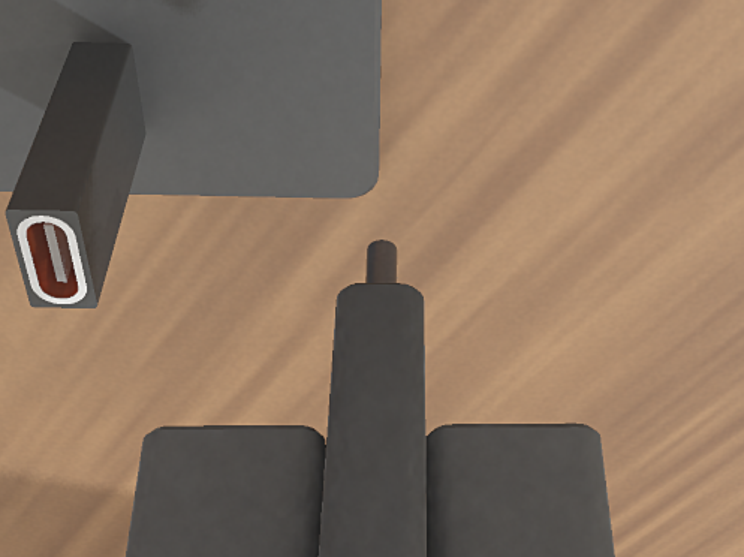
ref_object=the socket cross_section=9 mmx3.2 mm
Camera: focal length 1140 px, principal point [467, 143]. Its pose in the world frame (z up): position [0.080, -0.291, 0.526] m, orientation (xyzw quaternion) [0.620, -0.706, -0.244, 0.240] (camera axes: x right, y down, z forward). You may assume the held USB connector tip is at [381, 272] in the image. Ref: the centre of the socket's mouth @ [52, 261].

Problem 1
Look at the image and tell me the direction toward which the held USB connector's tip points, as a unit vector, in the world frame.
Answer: [0.00, 0.00, -1.00]
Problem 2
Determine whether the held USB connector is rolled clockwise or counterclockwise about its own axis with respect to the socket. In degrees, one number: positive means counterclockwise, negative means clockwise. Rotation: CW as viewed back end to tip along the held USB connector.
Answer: 0
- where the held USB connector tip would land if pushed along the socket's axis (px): [381, 271]
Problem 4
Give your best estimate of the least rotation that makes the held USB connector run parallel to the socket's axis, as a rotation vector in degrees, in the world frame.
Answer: [0, 0, 0]
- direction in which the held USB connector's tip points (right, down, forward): [-0.04, -0.64, 0.77]
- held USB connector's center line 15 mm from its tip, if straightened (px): [377, 420]
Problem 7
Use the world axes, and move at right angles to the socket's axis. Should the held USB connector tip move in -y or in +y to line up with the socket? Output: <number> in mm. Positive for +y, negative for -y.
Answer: 26
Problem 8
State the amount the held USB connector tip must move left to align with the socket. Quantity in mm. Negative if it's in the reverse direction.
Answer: 27
